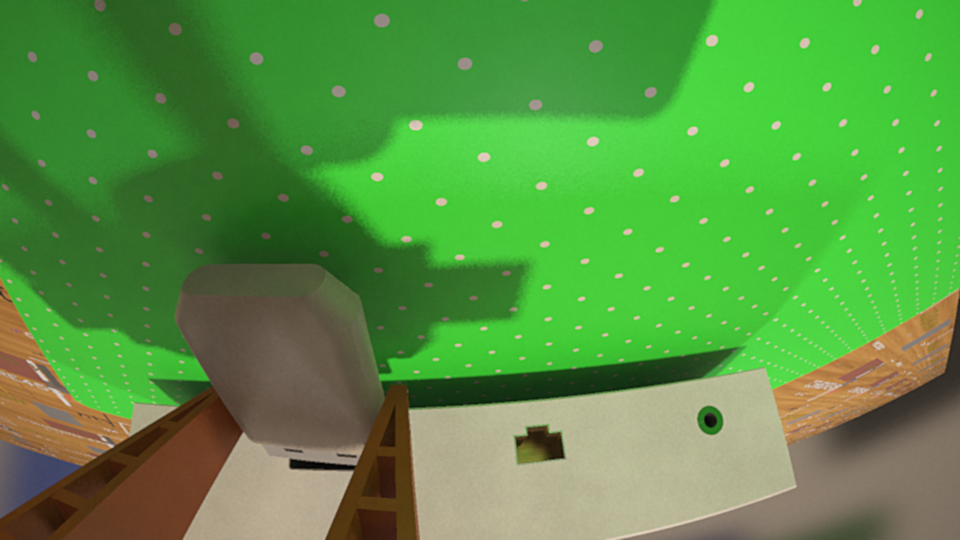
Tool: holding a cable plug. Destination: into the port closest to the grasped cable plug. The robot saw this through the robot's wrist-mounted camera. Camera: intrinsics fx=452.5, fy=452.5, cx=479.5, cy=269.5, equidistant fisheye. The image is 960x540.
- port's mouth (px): (342, 458)
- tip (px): (327, 452)
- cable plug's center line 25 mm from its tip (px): (294, 386)
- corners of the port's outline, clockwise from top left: (290, 445), (397, 445), (398, 469), (289, 468)
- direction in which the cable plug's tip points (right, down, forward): [0.00, 0.79, 0.62]
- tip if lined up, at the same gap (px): (327, 447)
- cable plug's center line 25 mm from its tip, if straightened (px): (289, 426)
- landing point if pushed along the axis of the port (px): (342, 461)
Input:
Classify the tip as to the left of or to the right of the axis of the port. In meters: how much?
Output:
0.000 m
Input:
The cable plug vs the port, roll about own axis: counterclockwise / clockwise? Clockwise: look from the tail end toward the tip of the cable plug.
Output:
clockwise
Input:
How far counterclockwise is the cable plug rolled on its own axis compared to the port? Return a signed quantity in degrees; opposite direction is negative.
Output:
-5
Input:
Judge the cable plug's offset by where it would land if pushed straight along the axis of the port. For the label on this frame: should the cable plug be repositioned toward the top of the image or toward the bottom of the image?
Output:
Top
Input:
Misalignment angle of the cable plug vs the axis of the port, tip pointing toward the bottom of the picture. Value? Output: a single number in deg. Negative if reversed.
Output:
19
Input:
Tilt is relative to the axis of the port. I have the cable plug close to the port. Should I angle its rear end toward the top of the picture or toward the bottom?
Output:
Bottom
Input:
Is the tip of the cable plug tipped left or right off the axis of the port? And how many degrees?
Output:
2° right
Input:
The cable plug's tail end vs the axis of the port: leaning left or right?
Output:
left
